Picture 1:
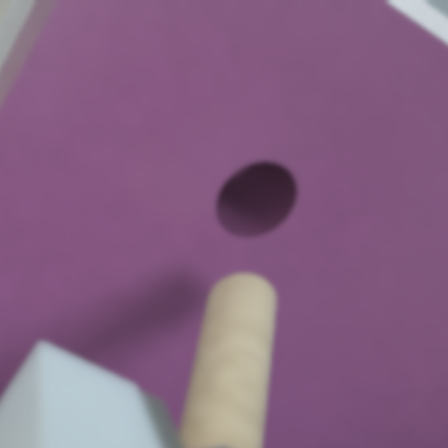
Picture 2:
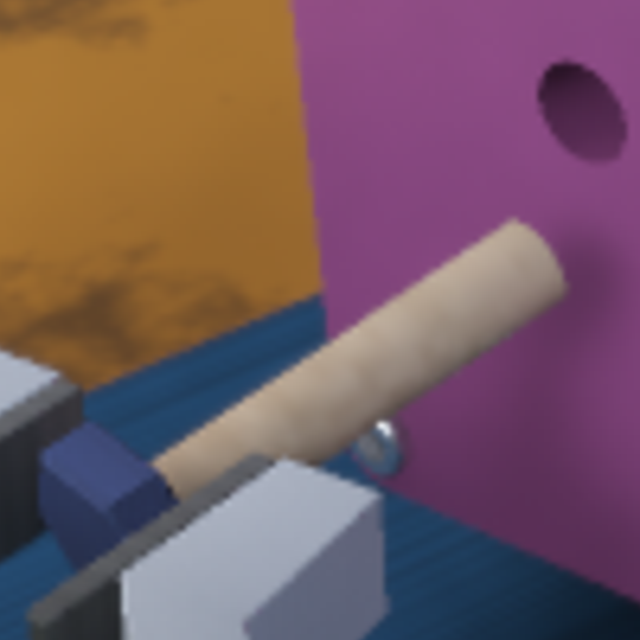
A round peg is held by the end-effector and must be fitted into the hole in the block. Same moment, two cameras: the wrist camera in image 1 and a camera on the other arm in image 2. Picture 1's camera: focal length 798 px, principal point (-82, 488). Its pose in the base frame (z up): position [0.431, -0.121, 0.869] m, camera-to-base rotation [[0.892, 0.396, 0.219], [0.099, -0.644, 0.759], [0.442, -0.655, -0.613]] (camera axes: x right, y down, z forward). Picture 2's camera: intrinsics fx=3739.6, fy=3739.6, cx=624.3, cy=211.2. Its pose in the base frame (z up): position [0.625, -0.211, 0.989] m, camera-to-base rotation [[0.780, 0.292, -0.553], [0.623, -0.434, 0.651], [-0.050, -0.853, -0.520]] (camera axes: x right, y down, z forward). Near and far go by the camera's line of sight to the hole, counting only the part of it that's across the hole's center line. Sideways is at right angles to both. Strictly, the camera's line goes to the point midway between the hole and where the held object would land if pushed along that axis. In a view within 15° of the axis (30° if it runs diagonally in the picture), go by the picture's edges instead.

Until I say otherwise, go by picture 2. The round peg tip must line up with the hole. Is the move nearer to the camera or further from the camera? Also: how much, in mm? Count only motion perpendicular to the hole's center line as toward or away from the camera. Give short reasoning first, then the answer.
Picture 2: tip at (534, 261), hole at (582, 113)
Picture 1: tip at (241, 303), hole at (255, 200)
Let g be the gap along the axis, d the offset away from picture 2's camera, and s the offset downward in picture 2
s ≈ 7.0 mm
In picture 2 it looks 8.8 mm out along the axis: 0.76 g + 0.65 d - 0.01 s = 8.8
In picture 1 it looks -6.1 mm across the axis (right is positive): -0.9 d - 0.43 s = -6.1
Solving: g = 8.7 mm, d = 3.4 mm
=> 3.4 mm nearer
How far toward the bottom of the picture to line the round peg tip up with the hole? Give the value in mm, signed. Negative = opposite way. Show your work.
Tip at (534, 261), hole at (582, 113)
Gap along the axis ≈ 8.8 mm
Pushed straight in, it lands at (610, 209)
Its miss has a component of 95.6 px toward the bottom of the picture
Scale that way ≈ 13.61 px/mm
Offset = 95.6 / 13.61 = 7.0 mm
=> -7.0
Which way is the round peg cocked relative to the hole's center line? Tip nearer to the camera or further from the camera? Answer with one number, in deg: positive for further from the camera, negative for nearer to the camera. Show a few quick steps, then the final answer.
If it were straight, the round peg would be seen about 51° from end-on
It's seen about 66° from end-on
Its back end leans 66 - 51 = 15° further from the camera, so its tip points nearer to the camera
=> -15
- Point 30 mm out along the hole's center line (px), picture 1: (339, 340)
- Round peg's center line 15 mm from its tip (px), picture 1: (228, 383)
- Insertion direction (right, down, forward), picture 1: [0.10, -0.64, 0.76]
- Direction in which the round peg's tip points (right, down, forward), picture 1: [0.35, -0.66, 0.67]
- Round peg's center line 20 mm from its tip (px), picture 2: (318, 408)
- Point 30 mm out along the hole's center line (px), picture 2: (303, 297)
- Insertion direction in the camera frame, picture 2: [0.62, -0.43, 0.65]
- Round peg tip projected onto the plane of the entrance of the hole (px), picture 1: (225, 267)
